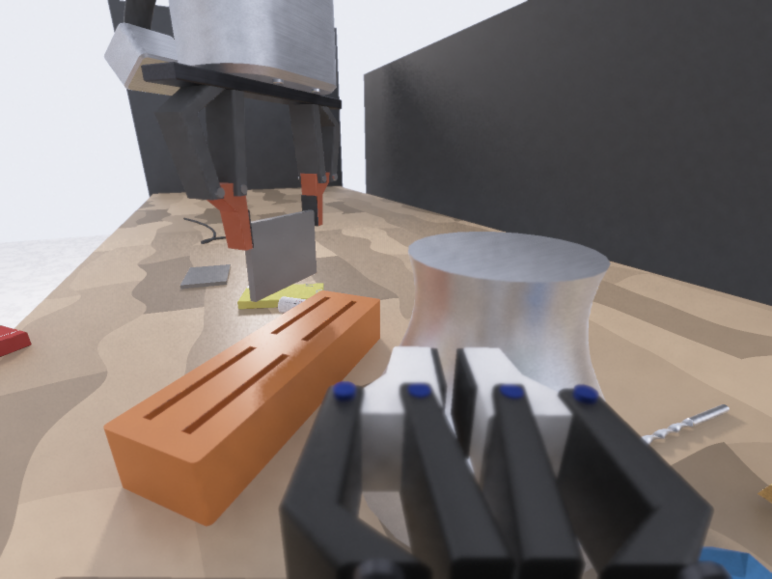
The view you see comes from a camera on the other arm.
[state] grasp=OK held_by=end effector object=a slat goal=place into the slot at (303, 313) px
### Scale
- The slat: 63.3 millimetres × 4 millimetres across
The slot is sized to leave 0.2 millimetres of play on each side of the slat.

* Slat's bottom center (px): [287, 285]
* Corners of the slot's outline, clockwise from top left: [270, 333], [325, 296], [330, 297], [276, 334]
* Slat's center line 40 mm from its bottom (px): [282, 222]
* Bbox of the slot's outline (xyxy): [270, 296, 330, 334]
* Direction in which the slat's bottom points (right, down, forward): [-0.01, 0.95, 0.32]
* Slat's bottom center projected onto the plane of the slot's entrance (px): [290, 315]
